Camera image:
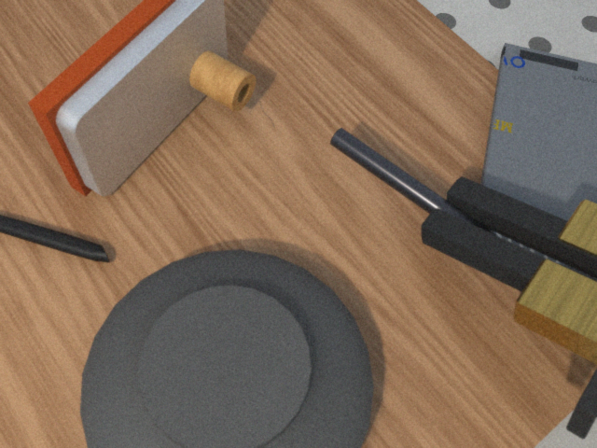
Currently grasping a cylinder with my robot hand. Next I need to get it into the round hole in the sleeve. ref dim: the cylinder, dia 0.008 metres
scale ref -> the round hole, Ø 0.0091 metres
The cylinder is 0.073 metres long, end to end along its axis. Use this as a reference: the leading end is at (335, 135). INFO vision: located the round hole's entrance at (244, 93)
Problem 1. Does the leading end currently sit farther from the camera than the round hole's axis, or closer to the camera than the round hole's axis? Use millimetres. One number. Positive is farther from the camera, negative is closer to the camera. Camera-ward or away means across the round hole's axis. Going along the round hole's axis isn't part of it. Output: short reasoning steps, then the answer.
Leading end at (335, 135), round hole at (244, 93)
Gap along the axis ≈ 44.9 mm
Pushed straight in, it lands at (244, 84)
Its miss has a component of 4.2 px closer to the camera
Scale that way ≈ 0.96 px/mm
Offset = 4.2 / 0.96 = 4.4 mm
Final answer: -4.4

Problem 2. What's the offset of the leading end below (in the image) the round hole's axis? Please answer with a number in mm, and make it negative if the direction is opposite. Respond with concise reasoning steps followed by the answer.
Leading end at (335, 135), round hole at (244, 93)
Gap along the axis ≈ 44.9 mm
Pushed straight in, it lands at (244, 84)
Its miss has a component of 7.6 px up in the image
Scale that way ≈ 2.42 px/mm
Offset = 7.6 / 2.42 = 3.1 mm
Final answer: -3.1

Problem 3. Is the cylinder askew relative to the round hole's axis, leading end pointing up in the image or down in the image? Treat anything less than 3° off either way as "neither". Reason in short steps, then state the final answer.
Leading end at (335, 135)
50 mm back along its center line: (440, 208)
If it were straight, that would be at (446, 198)
The difference has a component of 12.5 px down in the image
At about 2.65 px/mm, that's 12.5 / 2.65 = 4.7 mm
Its tail end leans asin(4.7 / 50) = 5° that way, so its leading end points up in the image
Final answer: up

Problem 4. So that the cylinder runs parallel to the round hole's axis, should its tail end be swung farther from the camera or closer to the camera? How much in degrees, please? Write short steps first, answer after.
If it were straight, the cylinder would be seen about 76° from end-on
It's seen about 76° from end-on
Its tail end leans 76 - 76 = 0°
Final answer: 0°

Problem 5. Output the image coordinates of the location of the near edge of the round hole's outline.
(240, 91)

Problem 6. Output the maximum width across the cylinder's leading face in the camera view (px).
20

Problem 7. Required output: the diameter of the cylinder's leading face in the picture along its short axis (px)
5

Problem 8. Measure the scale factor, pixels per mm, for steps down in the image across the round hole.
2.4

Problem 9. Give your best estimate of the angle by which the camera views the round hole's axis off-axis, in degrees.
67

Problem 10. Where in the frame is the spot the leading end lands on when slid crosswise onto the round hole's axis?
(334, 144)
